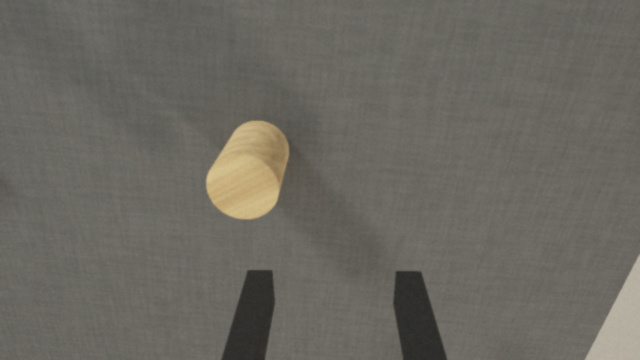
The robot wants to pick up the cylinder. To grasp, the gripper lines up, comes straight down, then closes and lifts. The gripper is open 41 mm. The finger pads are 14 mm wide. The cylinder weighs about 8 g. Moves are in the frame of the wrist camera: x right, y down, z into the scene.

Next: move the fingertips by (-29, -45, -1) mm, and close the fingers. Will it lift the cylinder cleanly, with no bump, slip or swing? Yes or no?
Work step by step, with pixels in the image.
Open fingertips: (190, 154) and (309, 154)
Their height above the table: 17 mm
Way in: clear.
The fingers overlap it by 15 mm from their tips.
Width at the pads: 22 mm
Once gripped, the pads press on it head-on.
Weight: about 8 g
Center of mass: (251, 166), 6 mm horizontally from the middle of where it's gripped
The pads can hold that.
Answer: Yes
